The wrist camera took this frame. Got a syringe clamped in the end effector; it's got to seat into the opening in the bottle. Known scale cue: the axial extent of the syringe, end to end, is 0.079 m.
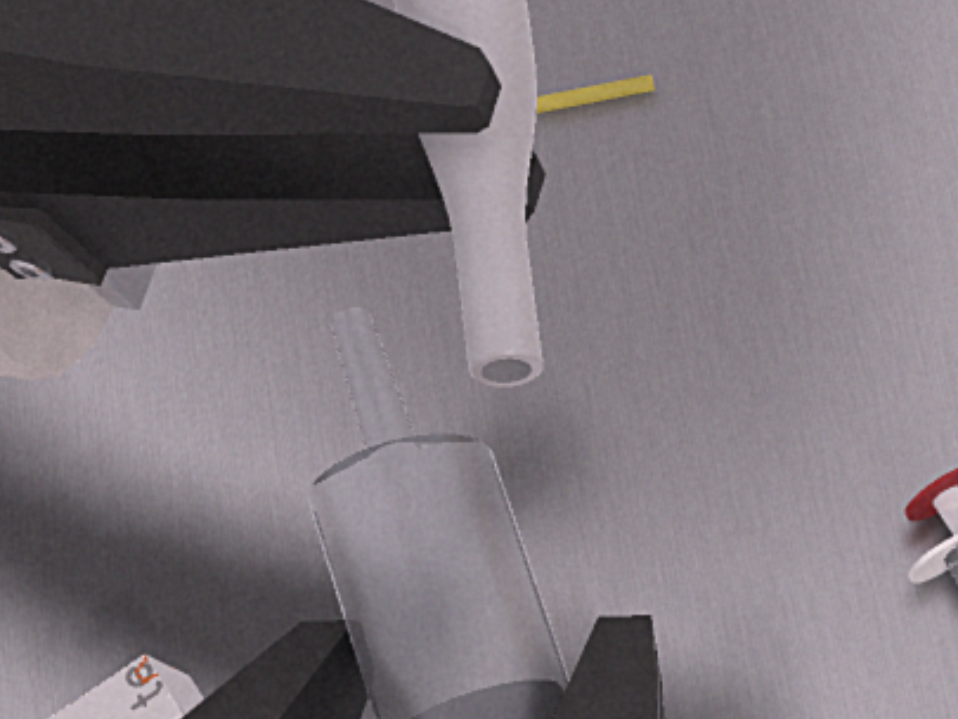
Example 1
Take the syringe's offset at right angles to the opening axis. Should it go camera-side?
No.
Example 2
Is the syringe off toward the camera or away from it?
toward
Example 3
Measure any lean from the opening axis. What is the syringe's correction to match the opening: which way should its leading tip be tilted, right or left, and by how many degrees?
Right, 11 degrees
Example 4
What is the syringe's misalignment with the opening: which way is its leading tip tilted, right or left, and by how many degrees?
Left, 11 degrees
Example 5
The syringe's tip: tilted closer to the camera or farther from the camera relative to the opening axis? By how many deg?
closer, 1°
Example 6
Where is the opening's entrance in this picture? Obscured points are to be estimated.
[506, 371]
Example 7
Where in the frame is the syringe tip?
[350, 318]
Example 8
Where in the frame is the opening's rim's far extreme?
[506, 382]
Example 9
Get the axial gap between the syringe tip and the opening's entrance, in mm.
0.7 mm
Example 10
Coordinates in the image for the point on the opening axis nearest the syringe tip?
[507, 375]
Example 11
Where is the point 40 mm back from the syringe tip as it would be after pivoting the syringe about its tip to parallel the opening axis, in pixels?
[381, 664]
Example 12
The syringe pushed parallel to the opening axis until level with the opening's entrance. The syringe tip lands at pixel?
[349, 313]
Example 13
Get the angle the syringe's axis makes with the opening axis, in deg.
11°
